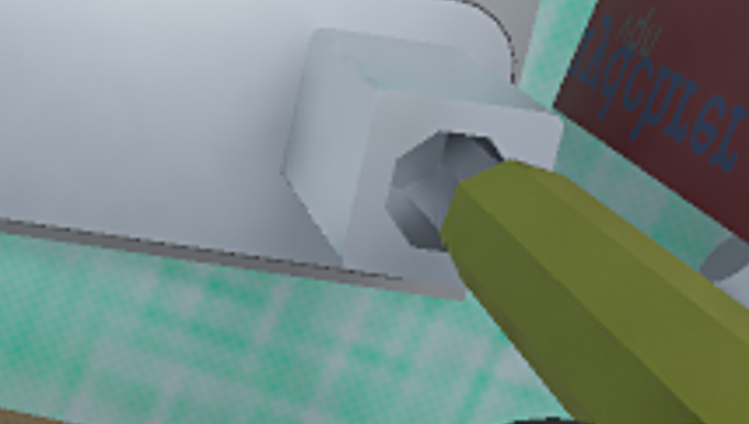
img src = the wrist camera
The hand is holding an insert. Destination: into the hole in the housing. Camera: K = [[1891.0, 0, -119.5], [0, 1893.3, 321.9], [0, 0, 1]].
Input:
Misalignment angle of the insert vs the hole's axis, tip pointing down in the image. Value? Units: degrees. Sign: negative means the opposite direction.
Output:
+4
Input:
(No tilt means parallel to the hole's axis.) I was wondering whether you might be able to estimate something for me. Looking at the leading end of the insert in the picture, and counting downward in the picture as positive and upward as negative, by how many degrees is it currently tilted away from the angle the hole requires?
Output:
+4°
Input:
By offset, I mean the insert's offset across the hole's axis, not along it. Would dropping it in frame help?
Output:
Yes
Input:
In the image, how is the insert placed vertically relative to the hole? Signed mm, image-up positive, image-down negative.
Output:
+2 mm
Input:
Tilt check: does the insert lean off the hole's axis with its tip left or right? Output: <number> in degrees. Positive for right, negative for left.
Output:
+5
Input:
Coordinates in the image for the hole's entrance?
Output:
(450, 193)
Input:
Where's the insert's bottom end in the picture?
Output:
(512, 228)
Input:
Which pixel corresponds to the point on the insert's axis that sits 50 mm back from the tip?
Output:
(651, 361)
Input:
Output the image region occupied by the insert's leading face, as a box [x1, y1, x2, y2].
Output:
[442, 160, 582, 294]
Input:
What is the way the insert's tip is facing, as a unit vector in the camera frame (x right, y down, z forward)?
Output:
[0.12, -0.24, 0.96]
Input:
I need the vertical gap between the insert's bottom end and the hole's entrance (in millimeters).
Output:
23 mm
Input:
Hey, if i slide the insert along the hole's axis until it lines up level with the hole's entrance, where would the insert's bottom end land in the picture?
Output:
(454, 172)
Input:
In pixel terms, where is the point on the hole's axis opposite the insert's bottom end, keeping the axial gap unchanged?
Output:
(507, 250)
